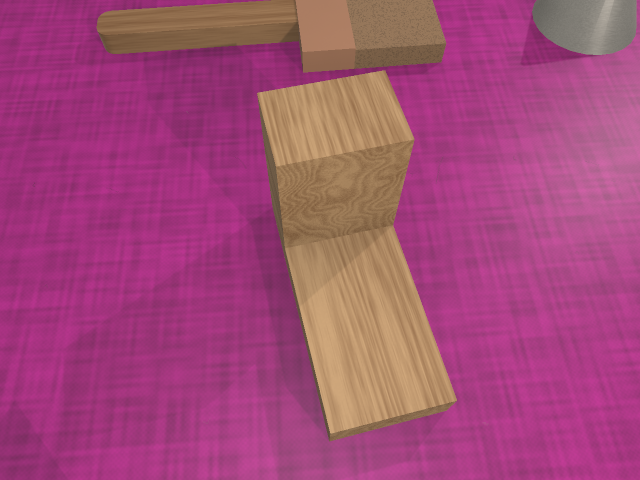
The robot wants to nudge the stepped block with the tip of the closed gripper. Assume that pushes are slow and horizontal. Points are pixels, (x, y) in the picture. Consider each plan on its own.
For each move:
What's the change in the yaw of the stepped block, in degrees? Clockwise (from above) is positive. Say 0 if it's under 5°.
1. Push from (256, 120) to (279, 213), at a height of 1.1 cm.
-17
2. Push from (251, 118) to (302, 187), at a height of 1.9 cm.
0
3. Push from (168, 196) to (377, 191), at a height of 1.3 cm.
60
